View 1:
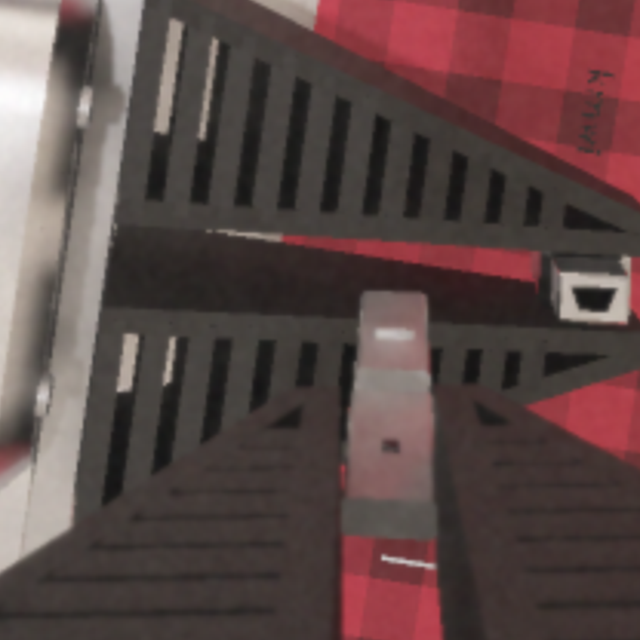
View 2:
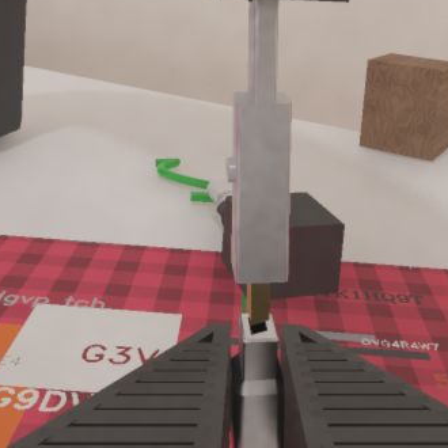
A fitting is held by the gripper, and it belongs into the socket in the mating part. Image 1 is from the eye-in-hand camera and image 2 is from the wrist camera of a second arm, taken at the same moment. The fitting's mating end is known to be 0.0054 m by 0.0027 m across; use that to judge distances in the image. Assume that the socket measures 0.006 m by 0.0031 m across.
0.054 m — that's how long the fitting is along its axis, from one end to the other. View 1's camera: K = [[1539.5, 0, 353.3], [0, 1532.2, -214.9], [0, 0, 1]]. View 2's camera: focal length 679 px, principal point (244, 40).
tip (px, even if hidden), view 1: (393, 305)
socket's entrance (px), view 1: (593, 299)
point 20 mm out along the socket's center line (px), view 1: (615, 354)
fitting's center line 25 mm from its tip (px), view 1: (391, 384)
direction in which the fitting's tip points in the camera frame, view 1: [0.03, 0.03, 1.00]
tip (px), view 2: (258, 314)
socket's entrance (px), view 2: (257, 325)
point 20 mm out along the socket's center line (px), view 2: (259, 219)
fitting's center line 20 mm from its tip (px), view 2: (260, 176)
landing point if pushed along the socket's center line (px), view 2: (256, 423)
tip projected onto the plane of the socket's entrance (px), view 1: (394, 264)

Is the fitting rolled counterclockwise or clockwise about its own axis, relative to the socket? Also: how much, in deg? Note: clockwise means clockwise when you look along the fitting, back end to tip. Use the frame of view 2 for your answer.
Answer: 0°

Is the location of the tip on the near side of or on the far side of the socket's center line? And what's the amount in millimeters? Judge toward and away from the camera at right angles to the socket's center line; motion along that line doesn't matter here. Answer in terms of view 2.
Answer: 25.2 mm to the near side

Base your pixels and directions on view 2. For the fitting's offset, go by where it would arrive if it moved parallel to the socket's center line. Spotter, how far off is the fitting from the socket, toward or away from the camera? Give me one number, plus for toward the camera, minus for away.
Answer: +25.2 mm
